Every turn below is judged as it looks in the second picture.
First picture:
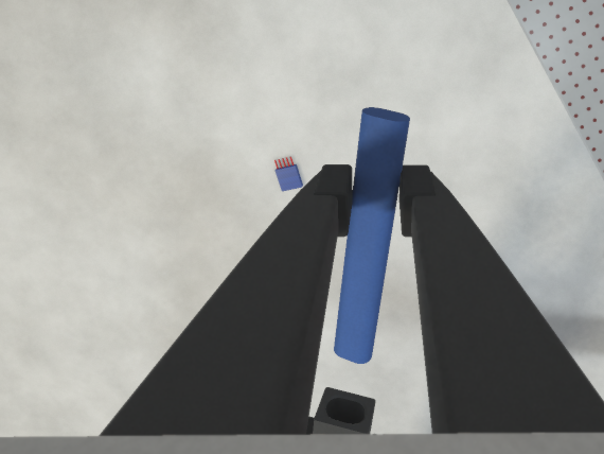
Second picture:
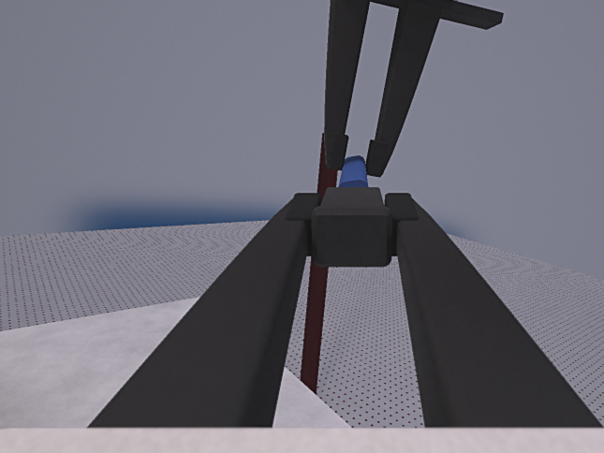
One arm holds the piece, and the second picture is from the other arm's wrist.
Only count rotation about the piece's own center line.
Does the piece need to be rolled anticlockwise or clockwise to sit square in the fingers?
Clockwise

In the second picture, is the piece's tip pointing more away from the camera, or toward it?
Toward
